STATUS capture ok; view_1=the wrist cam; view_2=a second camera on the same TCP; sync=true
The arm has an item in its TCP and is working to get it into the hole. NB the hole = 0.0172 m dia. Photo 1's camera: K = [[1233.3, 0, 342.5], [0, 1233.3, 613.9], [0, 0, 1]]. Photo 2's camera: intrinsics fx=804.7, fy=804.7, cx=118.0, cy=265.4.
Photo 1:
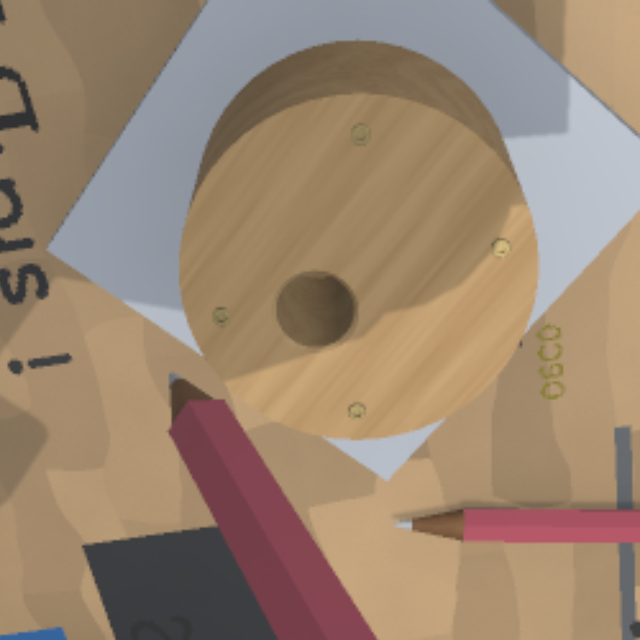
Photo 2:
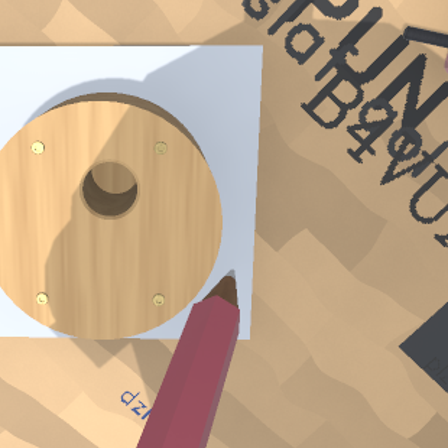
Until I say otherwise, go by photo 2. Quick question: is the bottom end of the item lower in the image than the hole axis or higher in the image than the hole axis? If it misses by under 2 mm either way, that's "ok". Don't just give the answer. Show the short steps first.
Leading end at (232, 271), hole at (109, 189)
Gap along the axis ≈ 75.2 mm
Pushed straight in, it lands at (209, 205)
Its miss has a component of 14.4 px toward the bottom of the picture
Scale that way ≈ 3.17 px/mm
Offset = 14.4 / 3.17 = 4.5 mm
Answer: lower
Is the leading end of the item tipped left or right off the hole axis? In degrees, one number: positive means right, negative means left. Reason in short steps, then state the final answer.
Leading end at (232, 271)
50 mm back along its center line: (184, 411)
If it were straight, that would be at (261, 356)
The difference has a component of 73.6 px left
At about 6.07 px/mm, that's 73.6 / 6.07 = 12.1 mm
Its back end leans asin(12.1 / 50) = 14° that way, so its leading end points right
Answer: 14
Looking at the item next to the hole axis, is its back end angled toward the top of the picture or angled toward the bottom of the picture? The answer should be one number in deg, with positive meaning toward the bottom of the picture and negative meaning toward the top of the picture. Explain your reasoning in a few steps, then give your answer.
Leading end at (232, 271)
50 mm back along its center line: (184, 411)
If it were straight, that would be at (261, 356)
The difference has a component of 63.5 px toward the bottom of the picture
At about 5.59 px/mm, that's 63.5 / 5.59 = 11.4 mm
Its back end leans asin(11.4 / 50) = 13° that way, so its leading end points toward the top of the picture
Answer: 13
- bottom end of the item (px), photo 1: (172, 375)
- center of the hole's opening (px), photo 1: (315, 312)
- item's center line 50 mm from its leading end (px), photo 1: (264, 533)
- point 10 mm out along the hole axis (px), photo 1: (314, 332)
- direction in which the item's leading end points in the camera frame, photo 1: [-0.34, -0.55, 0.76]
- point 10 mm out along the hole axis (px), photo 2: (108, 195)
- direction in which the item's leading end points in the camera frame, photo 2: [0.28, -0.47, 0.84]
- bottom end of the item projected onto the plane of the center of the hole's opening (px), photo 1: (209, 209)
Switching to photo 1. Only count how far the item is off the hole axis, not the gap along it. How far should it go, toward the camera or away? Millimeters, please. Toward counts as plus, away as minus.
-19.3 mm
